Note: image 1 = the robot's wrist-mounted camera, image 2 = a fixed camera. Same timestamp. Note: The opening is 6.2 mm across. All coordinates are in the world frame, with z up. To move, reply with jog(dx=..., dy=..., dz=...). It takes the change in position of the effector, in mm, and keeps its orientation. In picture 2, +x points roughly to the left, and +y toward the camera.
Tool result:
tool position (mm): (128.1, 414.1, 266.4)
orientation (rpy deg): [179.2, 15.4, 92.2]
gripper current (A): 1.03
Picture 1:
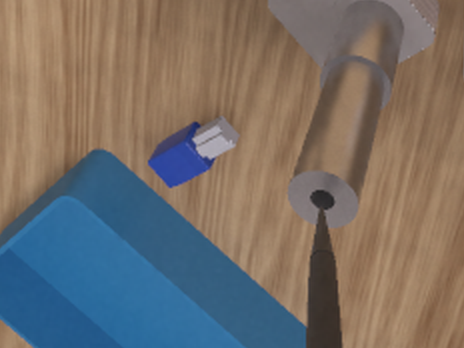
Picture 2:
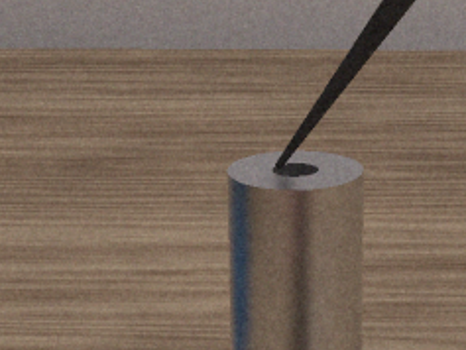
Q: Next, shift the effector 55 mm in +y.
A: jog(dx=0.0, dy=55.0, dz=0.0)
